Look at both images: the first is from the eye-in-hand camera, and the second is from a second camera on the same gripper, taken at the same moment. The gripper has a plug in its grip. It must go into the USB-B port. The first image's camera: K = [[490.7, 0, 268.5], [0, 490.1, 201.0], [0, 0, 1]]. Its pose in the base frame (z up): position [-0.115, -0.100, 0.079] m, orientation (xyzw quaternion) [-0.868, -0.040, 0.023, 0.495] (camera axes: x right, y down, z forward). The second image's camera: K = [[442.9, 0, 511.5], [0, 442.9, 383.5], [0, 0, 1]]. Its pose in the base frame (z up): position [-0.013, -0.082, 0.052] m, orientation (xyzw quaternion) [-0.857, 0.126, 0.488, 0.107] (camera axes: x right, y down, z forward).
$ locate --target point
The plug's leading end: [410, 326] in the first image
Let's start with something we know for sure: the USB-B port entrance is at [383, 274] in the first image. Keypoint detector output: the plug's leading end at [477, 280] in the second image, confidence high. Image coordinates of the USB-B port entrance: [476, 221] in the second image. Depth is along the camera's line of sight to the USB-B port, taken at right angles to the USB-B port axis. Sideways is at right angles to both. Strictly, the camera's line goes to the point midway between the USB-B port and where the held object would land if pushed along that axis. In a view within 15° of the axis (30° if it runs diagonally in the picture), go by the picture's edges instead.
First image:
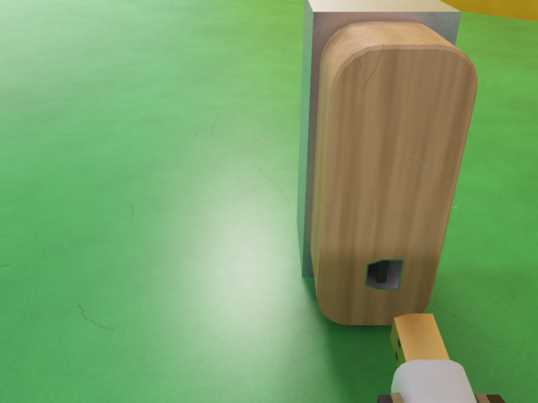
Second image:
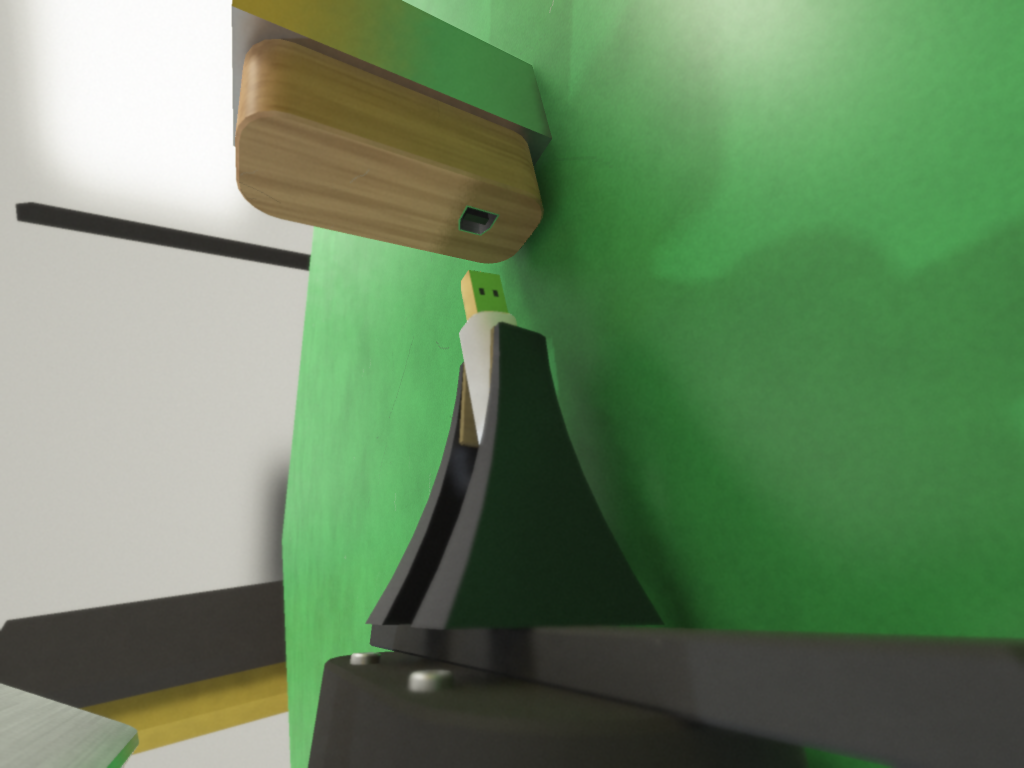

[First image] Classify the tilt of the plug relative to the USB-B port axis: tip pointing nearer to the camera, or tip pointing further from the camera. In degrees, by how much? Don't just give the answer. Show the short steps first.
Tip at [410, 326]
10 mm back along its center line: [423, 369]
If it were straight, that would be at [423, 367]
The difference has a component of 1.8 px further from the camera
At about 3.73 px/mm, that's 1.8 / 3.73 = 0.5 mm
Its tail end leans asin(0.5 / 10) = 3° that way, so its tip points nearer to the camera
Final answer: 3° nearer
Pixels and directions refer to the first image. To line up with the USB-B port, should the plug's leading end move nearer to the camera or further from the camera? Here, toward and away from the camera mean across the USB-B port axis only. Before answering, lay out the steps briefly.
The first image: tip at [410, 326], USB-B port at [383, 274]
The second image: tip at [477, 280], USB-B port at [476, 221]
Let g be the gap along the axis, d the offset away from the first image's camera, and s the offset to the right in the first image
s ≈ 1.9 mm
In the first image it looks 11.1 mm out along the axis: 0.65 g + 0.76 d - 0.01 s = 11.1
In the second image it looks -2.0 mm across the axis (right is positive): 0.98 d + 0.19 s = -2.0
Solving: g = 19.9 mm, d = -2.4 mm
Final answer: Further
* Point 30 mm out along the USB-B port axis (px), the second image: [492, 321]
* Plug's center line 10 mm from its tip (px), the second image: [485, 317]
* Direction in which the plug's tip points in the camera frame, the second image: [-0.20, -0.91, 0.35]
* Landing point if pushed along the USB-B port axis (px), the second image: [467, 216]
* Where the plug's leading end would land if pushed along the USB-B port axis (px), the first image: [389, 264]
